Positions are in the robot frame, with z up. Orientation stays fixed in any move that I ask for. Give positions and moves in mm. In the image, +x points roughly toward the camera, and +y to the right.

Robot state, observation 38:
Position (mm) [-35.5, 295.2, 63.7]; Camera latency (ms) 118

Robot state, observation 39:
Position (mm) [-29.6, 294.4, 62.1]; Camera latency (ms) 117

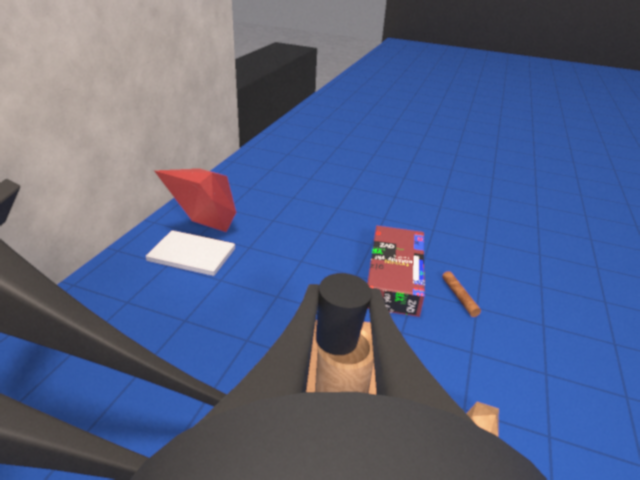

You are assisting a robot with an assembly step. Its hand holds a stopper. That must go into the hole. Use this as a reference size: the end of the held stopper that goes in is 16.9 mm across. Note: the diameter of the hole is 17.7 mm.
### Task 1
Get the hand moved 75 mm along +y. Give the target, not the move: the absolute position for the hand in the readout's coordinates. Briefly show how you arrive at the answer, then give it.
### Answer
Now at [-29.6, 294.4, 62.1]
Move by [0.0, 75.0, 0.0]
x: -29.6 + 0.0 = -29.6
y: 294.4 + 75.0 = 369.4
z: 62.1 + 0.0 = 62.1
Final answer: [-29.6, 369.4, 62.1]
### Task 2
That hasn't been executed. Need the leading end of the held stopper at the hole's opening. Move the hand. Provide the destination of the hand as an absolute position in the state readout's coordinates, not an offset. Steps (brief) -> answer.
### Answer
Now at [-29.6, 294.4, 62.1]
Move by [-2.2, 4.4, -6.0]
x: -29.6 - 2.2 = -31.8
y: 294.4 + 4.4 = 298.8
z: 62.1 - 6.0 = 56.1
Final answer: [-31.8, 298.8, 56.1]
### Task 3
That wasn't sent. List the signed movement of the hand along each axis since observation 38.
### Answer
[5.9, -0.8, -1.6]
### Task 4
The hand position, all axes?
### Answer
[-29.6, 294.4, 62.1]
